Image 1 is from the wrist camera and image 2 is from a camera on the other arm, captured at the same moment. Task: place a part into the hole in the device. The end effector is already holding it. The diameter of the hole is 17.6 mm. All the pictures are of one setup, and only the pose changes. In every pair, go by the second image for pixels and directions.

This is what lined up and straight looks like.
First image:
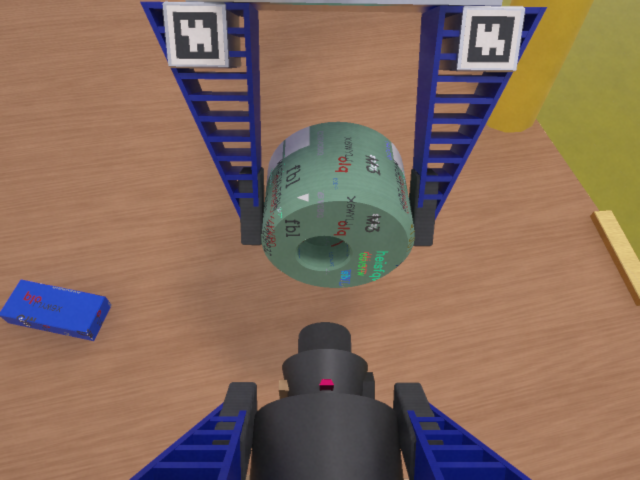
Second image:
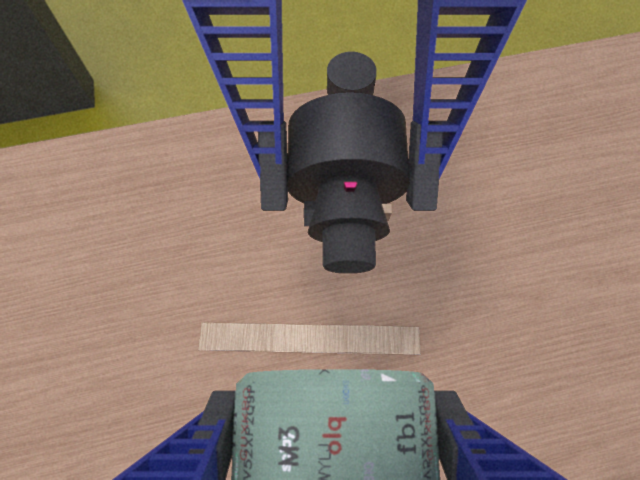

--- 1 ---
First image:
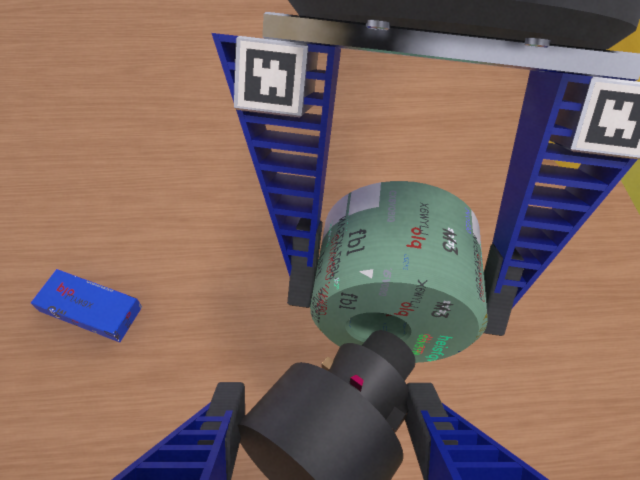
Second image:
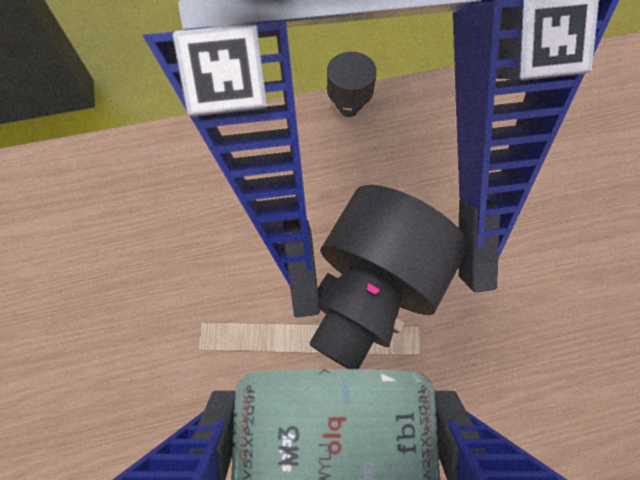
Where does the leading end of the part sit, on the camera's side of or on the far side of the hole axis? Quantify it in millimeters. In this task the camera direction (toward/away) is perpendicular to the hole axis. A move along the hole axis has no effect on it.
far side, 2.2 mm
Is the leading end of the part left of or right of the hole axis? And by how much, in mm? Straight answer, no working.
left, 5.2 mm
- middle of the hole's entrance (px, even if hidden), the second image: (351, 375)

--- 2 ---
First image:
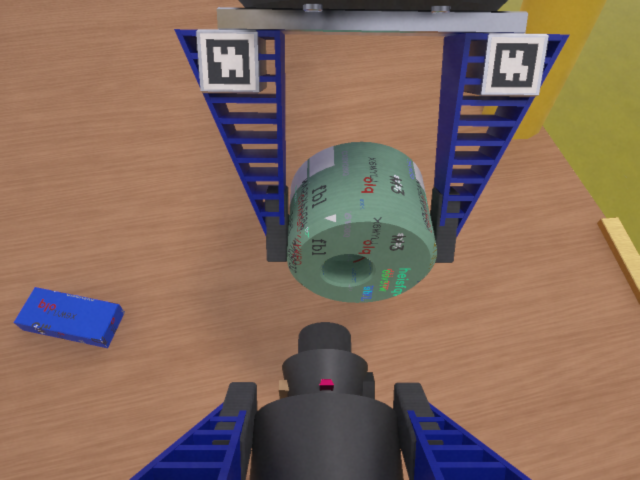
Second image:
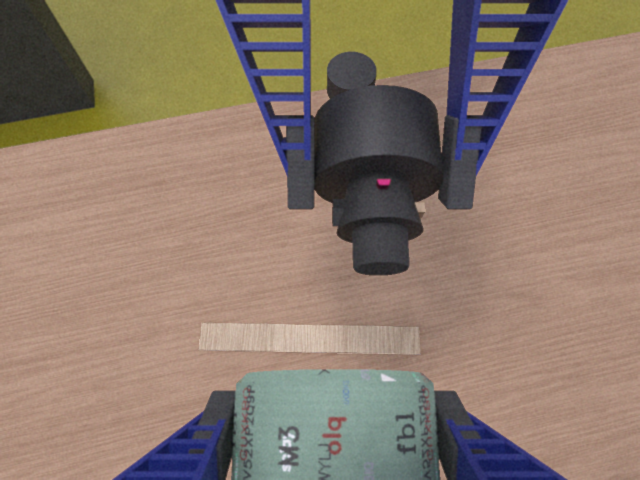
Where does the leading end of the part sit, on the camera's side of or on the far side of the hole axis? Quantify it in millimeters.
camera's side, 5.7 mm
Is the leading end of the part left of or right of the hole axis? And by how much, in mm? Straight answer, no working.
right, 8.9 mm
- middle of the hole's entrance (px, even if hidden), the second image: (351, 375)

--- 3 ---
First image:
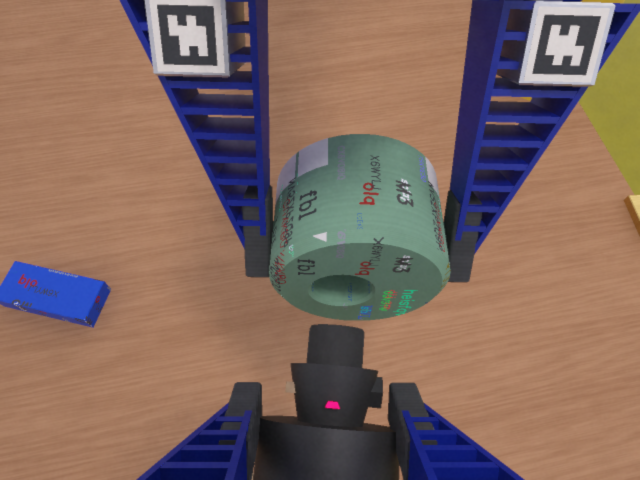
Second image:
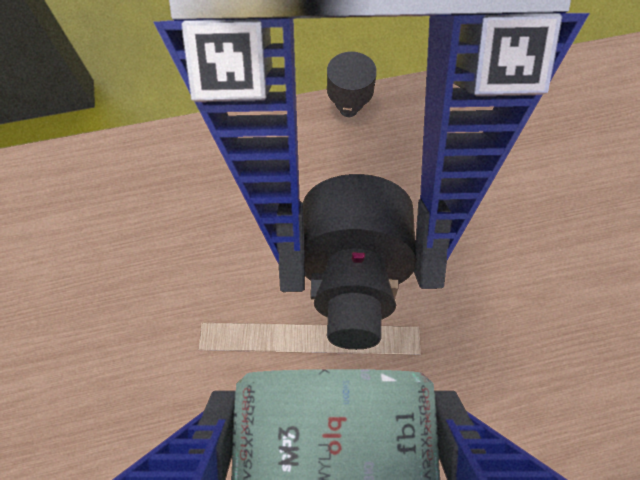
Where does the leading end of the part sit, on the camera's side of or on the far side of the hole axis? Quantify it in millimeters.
far side, 3.6 mm
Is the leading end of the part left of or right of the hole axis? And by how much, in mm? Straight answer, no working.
right, 0.9 mm
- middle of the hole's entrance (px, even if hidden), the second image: (351, 375)

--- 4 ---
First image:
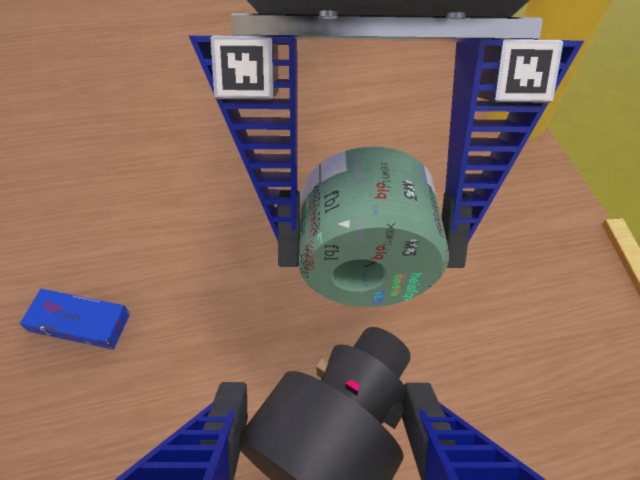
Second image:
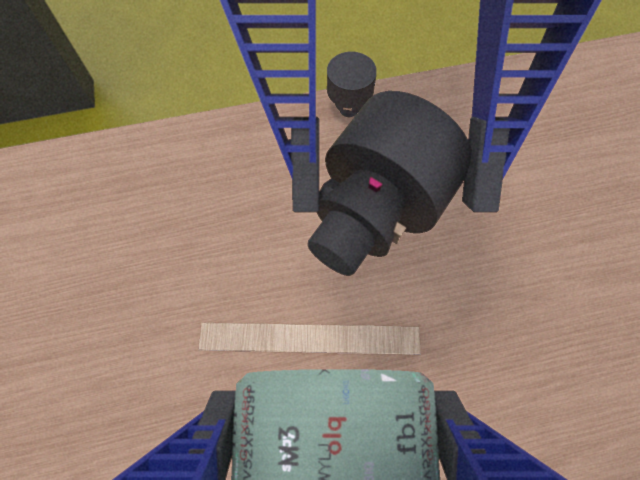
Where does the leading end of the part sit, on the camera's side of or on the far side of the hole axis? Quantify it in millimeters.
camera's side, 8.9 mm
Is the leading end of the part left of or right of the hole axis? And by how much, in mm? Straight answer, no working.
left, 5.5 mm
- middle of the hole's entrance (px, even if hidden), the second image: (351, 375)
